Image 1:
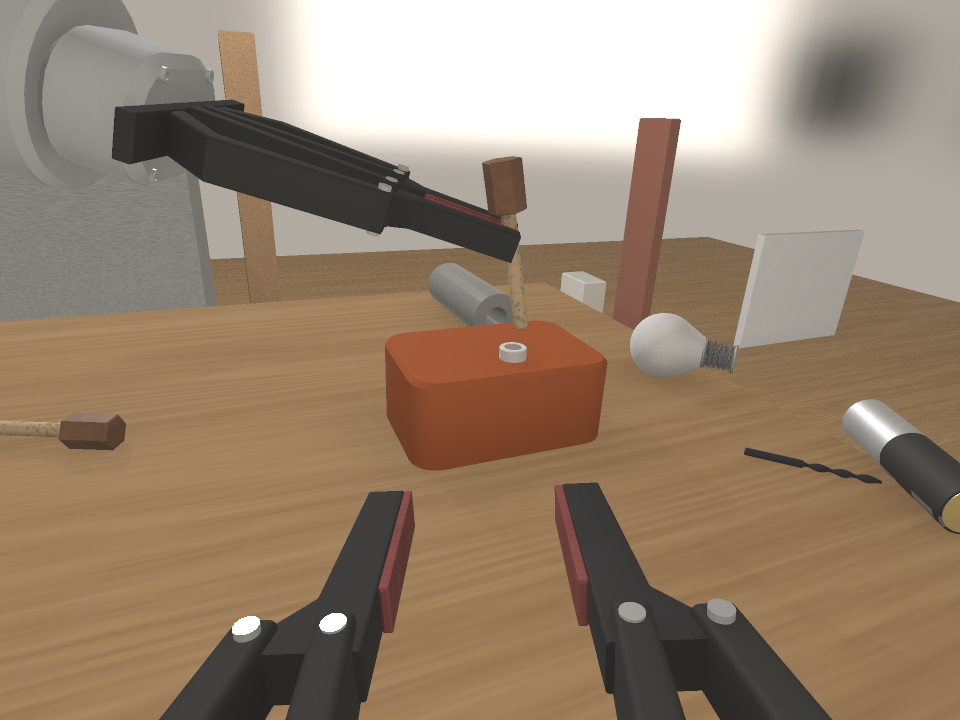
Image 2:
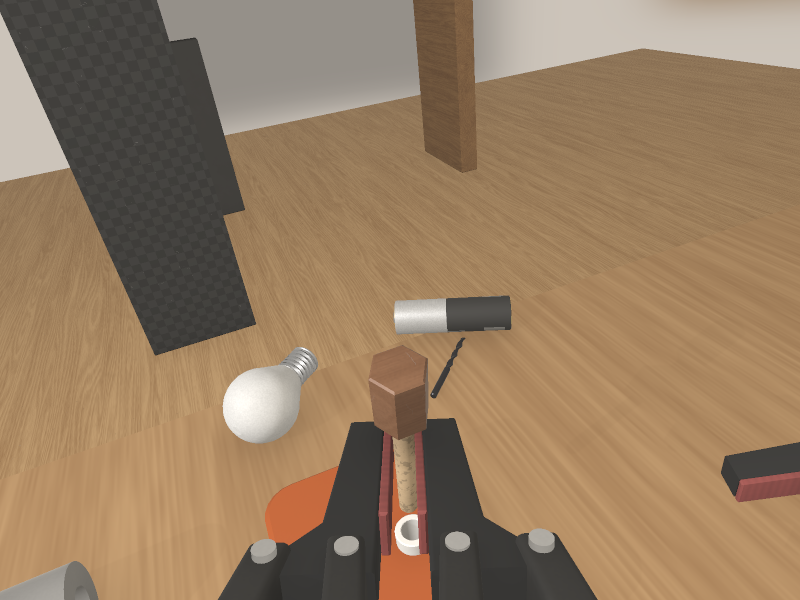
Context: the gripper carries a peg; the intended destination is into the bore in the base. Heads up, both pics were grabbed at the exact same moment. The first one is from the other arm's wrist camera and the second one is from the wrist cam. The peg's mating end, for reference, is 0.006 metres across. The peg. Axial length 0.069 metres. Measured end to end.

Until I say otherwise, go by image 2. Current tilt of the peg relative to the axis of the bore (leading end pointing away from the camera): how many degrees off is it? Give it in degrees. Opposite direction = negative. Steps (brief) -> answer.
Leading end at (408, 504)
50 mm back along its center line: (401, 413)
If it were straight, that would be at (391, 388)
The difference has a component of 23.9 px nearer to the camera
At about 2.64 px/mm, that's 23.9 / 2.64 = 9.1 mm
Its top leans asin(9.1 / 50) = 10° that way, so its leading end points further from the camera
Answer: +10

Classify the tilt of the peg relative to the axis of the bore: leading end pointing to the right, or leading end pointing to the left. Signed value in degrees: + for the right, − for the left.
-2

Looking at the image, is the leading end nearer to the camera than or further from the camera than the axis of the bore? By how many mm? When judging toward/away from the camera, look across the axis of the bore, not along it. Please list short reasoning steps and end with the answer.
Image 2: leading end at (408, 504), bore at (412, 529)
Image 1: leading end at (521, 327), bore at (513, 346)
Let g be the gap along the axis, d the offset away from image 2's camera, and s the offset to the right in image 2
s ≈ 0.0 mm
In image 2 it looks 7.4 mm out along the axis: 0.56 g + 0.83 d = 7.4
In image 1 it looks 8.6 mm out along the axis: 0.93 g + 0.07 d - 0.35 s = 8.6
Solving: g = 9.0 mm, d = 2.8 mm
Answer: 2.8 mm further
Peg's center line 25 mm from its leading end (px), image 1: (514, 270)
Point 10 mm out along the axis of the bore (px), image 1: (514, 324)
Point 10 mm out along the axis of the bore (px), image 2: (409, 510)
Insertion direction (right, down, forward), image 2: [0.10, 0.83, 0.54]
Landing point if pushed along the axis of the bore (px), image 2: (411, 521)
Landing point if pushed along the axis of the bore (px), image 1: (519, 346)

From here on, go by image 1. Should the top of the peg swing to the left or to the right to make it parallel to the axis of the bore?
Right

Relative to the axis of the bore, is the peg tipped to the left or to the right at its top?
Left

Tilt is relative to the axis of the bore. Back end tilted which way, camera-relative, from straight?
Toward the camera.

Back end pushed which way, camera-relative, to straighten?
Away from the camera.
